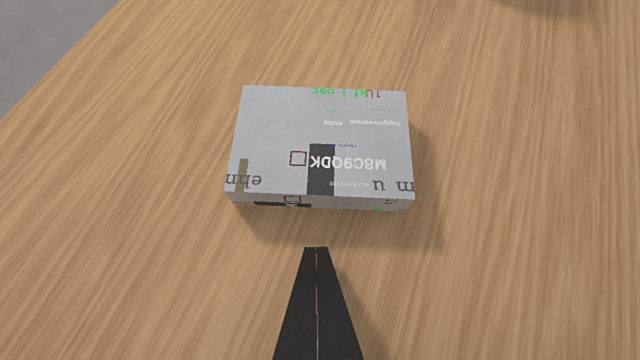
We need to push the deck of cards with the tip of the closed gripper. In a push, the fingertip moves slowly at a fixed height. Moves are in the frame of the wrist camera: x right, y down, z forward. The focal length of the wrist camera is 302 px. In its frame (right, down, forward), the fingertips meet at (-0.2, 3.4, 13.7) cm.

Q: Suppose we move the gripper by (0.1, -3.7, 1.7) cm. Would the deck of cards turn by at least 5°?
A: No.
